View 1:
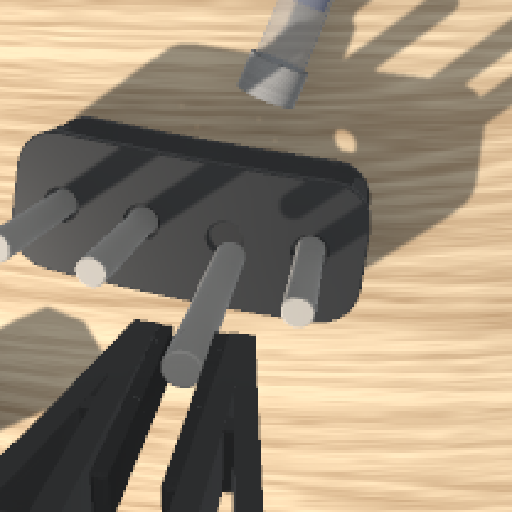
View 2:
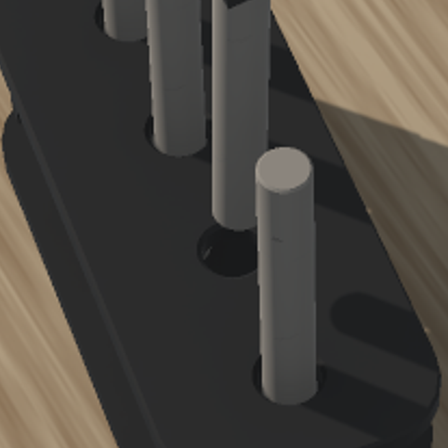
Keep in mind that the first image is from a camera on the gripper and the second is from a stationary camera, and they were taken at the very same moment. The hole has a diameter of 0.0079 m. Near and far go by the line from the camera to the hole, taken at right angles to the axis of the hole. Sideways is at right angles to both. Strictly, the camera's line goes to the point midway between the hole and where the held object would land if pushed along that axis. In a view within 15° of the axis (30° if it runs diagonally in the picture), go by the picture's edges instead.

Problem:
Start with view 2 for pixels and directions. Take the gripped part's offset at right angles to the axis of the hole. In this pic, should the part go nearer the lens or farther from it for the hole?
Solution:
Farther

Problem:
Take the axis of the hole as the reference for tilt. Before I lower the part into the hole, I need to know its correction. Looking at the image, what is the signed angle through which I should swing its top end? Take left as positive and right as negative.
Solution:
2°

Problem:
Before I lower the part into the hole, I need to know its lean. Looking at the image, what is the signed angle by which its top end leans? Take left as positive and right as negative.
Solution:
-2°

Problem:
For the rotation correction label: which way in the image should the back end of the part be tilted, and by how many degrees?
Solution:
Left, 2°

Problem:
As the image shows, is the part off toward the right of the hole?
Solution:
Yes

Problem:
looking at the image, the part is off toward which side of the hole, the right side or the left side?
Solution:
the right side

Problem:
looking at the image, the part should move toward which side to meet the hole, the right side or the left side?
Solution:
the left side
